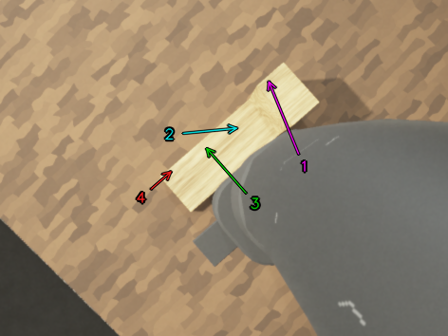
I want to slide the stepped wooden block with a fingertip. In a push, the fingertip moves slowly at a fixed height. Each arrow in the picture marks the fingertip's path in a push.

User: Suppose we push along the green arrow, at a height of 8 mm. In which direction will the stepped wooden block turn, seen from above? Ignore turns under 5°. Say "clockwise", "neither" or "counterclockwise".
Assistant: clockwise
